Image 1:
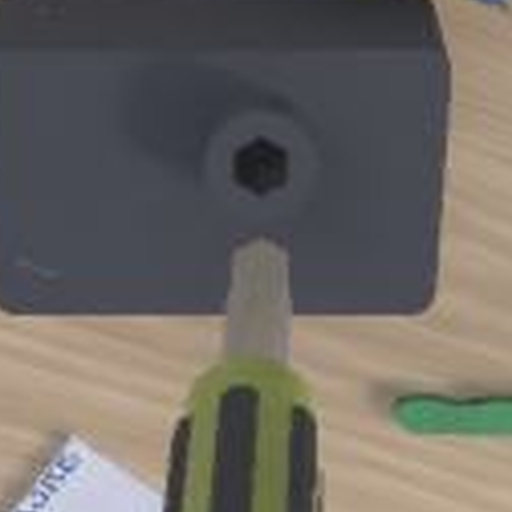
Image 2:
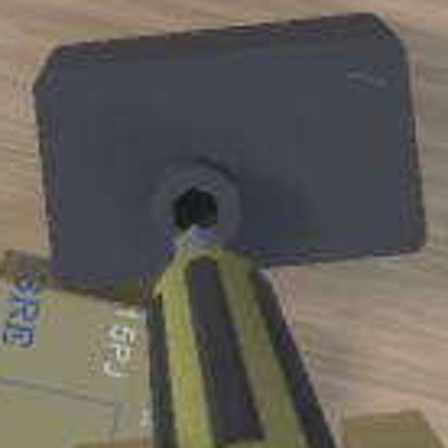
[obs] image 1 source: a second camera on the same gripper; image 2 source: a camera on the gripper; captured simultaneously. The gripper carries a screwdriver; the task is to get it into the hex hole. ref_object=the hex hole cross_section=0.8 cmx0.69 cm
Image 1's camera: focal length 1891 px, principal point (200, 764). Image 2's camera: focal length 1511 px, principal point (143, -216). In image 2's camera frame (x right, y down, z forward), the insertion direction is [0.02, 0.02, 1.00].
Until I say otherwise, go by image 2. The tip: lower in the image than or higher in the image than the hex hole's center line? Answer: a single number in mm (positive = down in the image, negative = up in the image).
-2
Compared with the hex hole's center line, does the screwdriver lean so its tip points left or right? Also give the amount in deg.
Left, 2°
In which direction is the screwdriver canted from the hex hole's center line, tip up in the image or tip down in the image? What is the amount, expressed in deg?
Down, 4°
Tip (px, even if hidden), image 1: (261, 266)
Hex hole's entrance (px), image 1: (260, 167)
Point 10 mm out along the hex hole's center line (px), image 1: (261, 196)
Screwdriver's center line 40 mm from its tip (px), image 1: (248, 448)
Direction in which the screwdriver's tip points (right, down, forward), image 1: [0.06, -0.66, 0.75]
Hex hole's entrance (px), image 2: (195, 212)
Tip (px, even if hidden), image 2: (197, 250)
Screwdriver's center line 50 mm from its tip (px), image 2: (219, 347)
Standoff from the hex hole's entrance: 27 mm
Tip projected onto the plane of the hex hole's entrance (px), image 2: (195, 200)
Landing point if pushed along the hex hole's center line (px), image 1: (258, 180)
